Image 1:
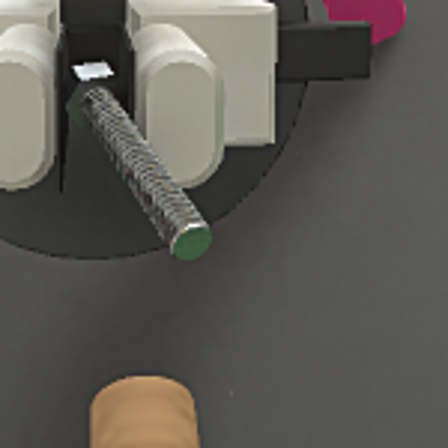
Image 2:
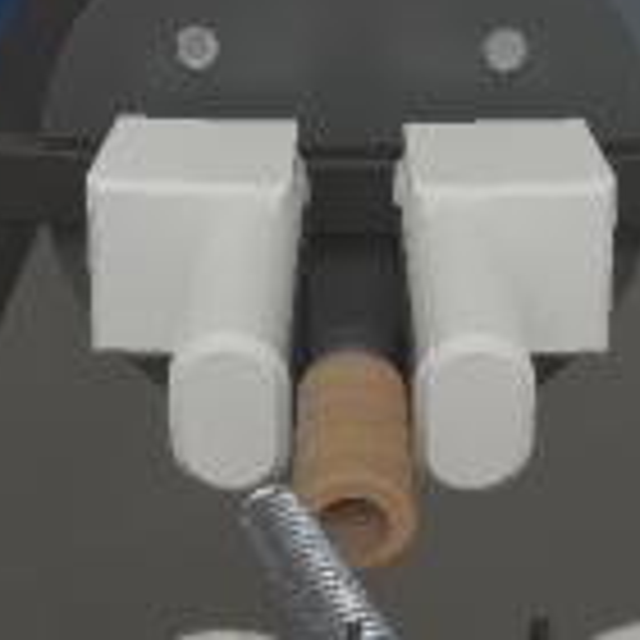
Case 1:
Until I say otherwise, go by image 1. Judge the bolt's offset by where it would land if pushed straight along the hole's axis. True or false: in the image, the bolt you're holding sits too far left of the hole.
False

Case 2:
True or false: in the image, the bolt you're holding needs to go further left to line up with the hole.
True

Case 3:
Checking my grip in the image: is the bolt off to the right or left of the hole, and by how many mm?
Right, 5.5 mm

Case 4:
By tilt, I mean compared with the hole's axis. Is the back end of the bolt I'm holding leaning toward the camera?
Yes.

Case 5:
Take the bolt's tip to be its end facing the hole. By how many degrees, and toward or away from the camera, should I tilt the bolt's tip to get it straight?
5 degrees, toward the camera.

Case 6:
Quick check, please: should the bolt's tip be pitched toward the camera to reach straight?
Yes

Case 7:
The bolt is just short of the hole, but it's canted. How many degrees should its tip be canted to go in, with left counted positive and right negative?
+18°

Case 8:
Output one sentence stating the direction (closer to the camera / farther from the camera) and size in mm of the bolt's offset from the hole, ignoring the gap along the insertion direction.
The bolt is 7.8 mm closer to the camera.
